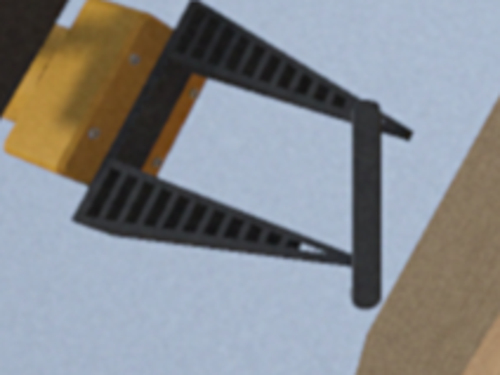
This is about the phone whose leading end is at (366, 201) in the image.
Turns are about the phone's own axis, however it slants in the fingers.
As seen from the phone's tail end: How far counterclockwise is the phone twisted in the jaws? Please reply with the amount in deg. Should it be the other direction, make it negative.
-25

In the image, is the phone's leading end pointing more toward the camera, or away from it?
toward

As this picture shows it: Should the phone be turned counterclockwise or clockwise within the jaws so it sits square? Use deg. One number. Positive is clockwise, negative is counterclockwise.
25
